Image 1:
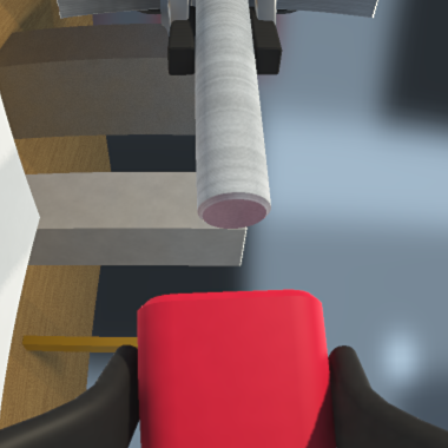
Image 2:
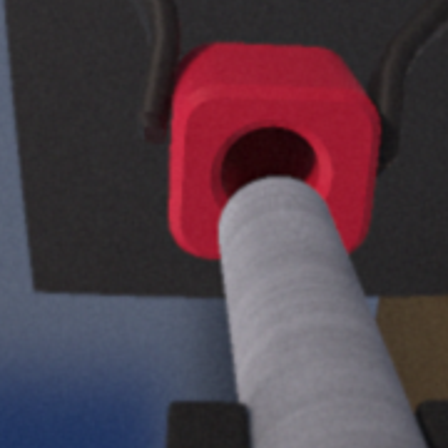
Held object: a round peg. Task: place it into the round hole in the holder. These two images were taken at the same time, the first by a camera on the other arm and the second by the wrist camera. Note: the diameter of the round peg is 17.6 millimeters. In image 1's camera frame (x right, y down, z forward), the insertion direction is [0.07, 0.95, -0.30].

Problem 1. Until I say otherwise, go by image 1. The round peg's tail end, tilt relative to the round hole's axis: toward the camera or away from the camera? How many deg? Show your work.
Tip at [234, 214]
50 mm back along its center line: [225, 66]
If it were straight, that would be at [226, 67]
The difference has a component of 1.8 px toward the camera
At about 2.39 px/mm, that's 1.8 / 2.39 = 0.8 mm
Its tail end leans asin(0.8 / 50) = 1° that way, so its tip points away from the camera
Final answer: 1° toward
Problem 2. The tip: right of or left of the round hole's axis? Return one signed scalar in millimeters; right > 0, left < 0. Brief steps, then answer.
Tip at [234, 214], round hole at [231, 312]
Gap along the axis ≈ 23.6 mm
Pushed straight in, it lands at [240, 311]
Its miss has a component of 8.6 px right
Scale that way ≈ 4.56 px/mm
Offset = 8.6 / 4.56 = 1.9 mm
Final answer: 1.9
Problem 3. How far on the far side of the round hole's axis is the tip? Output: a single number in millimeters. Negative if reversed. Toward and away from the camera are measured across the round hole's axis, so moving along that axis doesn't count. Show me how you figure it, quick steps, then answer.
Image 1: tip at [234, 214], round hole at [231, 312]
Image 2: tip at [274, 227], round hole at [271, 177]
Let g be the gap along the axis, d the offset away from image 1's camera, and s the offset to the right in image 1
s ≈ 1.9 mm
In image 1 it looks 23.0 mm out along the axis: 0.96 g - 0.27 d = 23.0
In image 2 it looks 7.7 mm out along the axis: 0.38 g + 0.86 d - 0.34 s = 7.7
Solving: g = 23.7 mm, d = -0.8 mm
Final answer: -0.8
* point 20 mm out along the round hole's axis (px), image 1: [227, 230]
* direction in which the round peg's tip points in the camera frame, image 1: [0.08, 0.95, -0.29]
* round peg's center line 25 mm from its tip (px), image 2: [295, 303]
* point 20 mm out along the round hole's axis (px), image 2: [283, 223]
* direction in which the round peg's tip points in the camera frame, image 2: [-0.01, -0.18, 0.98]
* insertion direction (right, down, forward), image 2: [0.00, -0.19, 0.98]
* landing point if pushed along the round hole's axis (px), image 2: [261, 171]
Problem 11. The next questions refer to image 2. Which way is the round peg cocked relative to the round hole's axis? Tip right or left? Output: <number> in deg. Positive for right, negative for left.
-1
